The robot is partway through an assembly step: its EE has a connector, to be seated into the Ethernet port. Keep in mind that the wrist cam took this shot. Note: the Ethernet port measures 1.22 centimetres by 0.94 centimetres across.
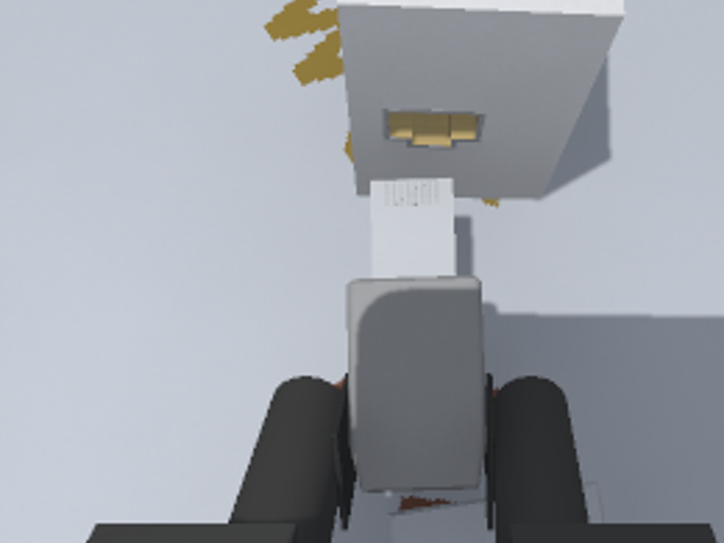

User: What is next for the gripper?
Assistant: Turn the connector 5° clockwise, as seen from its rear end. Move the connector 3.0 mm right and 6.3 mm closer to the camera. Then push it straight in.
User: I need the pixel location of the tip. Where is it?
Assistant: (412,187)
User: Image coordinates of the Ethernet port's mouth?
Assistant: (433,126)
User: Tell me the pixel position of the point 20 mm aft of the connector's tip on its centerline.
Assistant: (416,323)
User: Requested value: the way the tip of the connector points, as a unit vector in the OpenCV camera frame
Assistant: [-0.03, -0.99, 0.11]
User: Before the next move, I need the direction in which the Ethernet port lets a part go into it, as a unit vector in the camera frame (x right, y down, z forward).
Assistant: [-0.01, -0.99, 0.11]
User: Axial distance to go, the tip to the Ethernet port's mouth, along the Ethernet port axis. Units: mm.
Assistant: 6.1 mm
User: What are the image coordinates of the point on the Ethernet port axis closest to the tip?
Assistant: (433,168)
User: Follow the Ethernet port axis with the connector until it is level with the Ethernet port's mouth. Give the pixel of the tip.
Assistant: (412,146)
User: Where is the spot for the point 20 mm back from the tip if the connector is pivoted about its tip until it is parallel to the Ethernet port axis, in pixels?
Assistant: (413,323)
